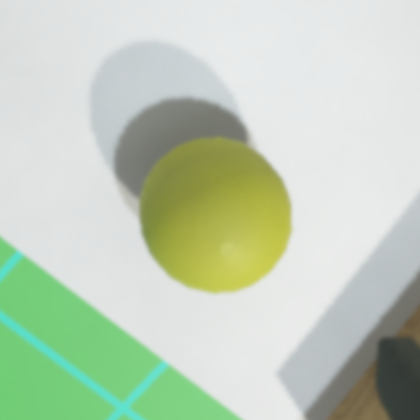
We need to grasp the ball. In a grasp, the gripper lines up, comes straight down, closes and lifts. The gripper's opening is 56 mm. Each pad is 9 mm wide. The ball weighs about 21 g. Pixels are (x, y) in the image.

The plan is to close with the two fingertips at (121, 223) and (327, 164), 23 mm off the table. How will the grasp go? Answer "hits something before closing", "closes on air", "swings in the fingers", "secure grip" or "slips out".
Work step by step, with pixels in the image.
Way in: clear.
The fingers overlap it by 18 mm from their tips.
Width at the pads: 38 mm
Once gripped, the pads press on it about 15° from head-on.
Weight: about 21 g
Center of mass: (214, 214), 6 mm horizontally from the middle of where it's gripped
The pads can hold that.
Answer: secure grip
